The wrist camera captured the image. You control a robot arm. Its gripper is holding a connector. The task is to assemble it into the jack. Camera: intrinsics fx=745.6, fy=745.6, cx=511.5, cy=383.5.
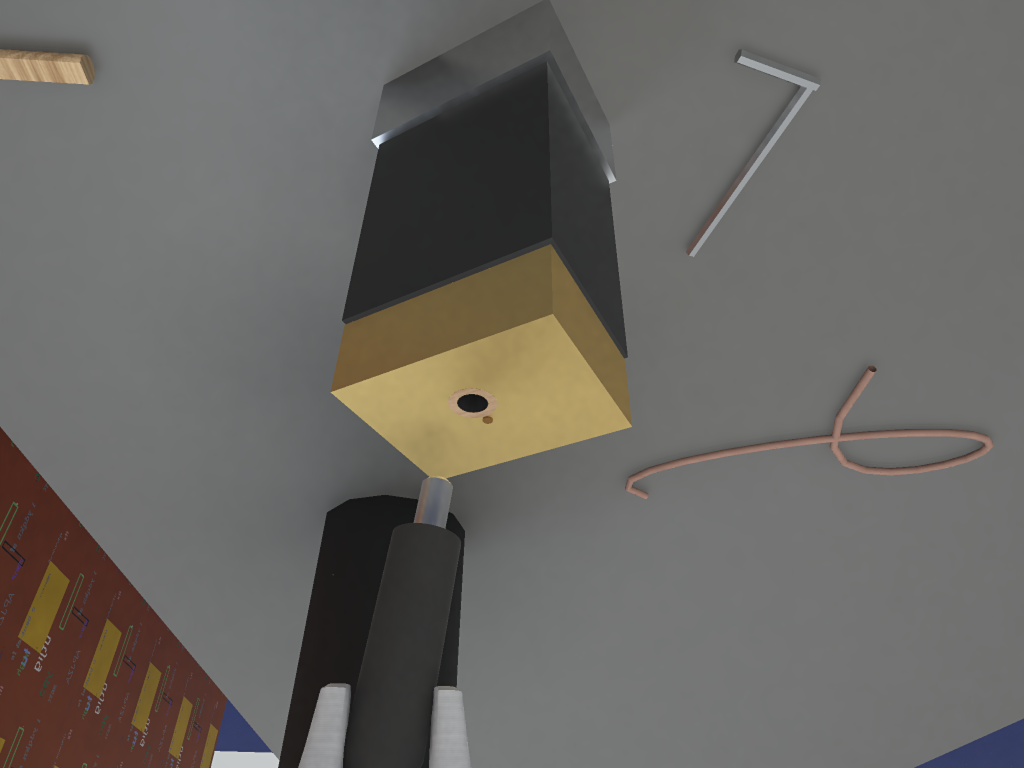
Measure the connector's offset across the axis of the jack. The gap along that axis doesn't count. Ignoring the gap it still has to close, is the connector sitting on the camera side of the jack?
No
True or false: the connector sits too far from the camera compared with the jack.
True
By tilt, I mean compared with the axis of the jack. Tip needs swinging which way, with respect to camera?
Away from the camera.
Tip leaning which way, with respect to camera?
Toward the camera.
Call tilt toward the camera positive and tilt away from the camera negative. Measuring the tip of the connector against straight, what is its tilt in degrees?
+3.2°
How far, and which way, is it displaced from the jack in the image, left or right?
5.2 mm left
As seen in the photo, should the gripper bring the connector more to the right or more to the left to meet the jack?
It should bring it more to the right.
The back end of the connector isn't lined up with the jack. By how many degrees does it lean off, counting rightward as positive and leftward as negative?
-5.8°
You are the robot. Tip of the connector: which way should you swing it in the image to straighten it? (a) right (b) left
b
